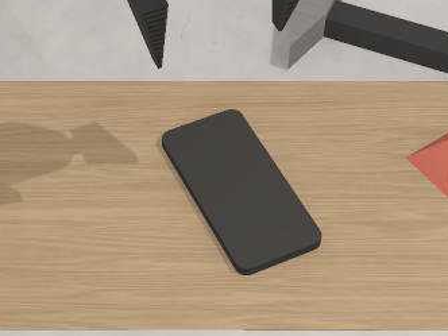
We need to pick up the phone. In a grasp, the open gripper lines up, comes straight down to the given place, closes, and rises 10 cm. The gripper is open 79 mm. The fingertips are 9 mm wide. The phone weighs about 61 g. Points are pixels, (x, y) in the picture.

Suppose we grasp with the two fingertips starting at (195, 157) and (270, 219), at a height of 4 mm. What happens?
A finger hits the phone on the way in.
